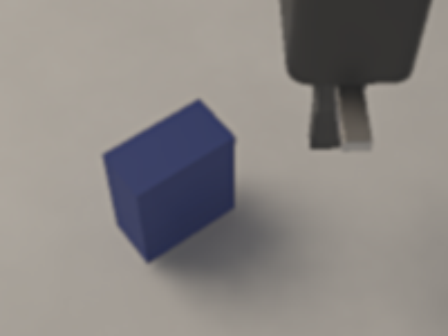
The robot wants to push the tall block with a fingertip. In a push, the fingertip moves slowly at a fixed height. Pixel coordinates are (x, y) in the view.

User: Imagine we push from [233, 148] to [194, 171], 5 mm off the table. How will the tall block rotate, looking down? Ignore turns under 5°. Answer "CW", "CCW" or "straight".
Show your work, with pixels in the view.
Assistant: In the view, it goes mostly left.
The center of mass is at [172, 183]. Projected to the push's height, it's at [175, 211].
The push's line passes above the center of mass.
Pushing left, above the center of mass, turns it counterclockwise.
Answer: CCW
